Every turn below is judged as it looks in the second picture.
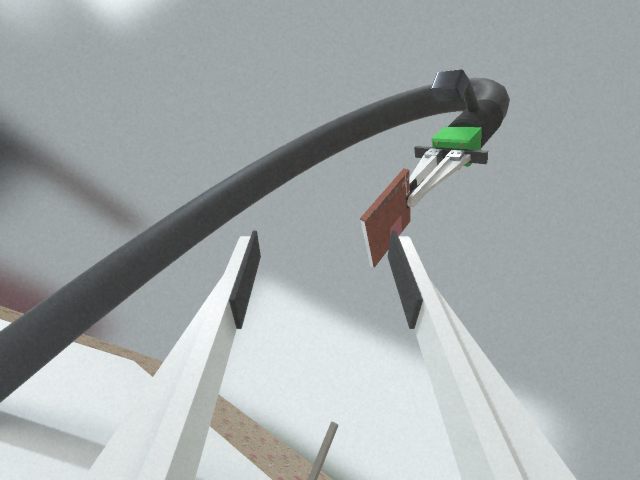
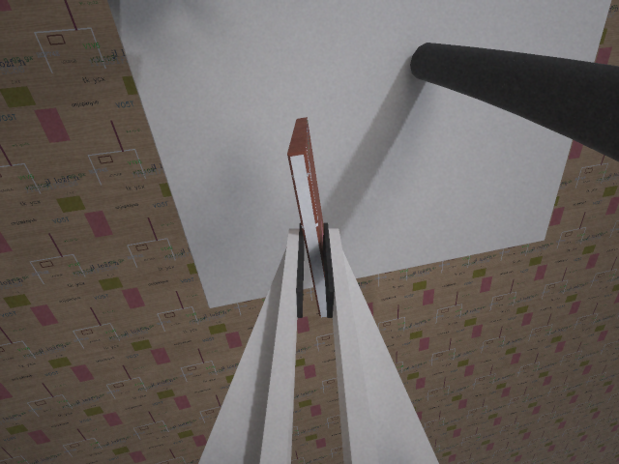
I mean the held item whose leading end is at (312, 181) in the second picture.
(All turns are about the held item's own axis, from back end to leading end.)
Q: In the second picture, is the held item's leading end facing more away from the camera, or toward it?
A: Away
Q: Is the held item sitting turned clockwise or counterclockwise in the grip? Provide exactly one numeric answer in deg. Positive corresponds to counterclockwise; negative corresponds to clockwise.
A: 9.0
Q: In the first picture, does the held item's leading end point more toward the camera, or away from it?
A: Toward
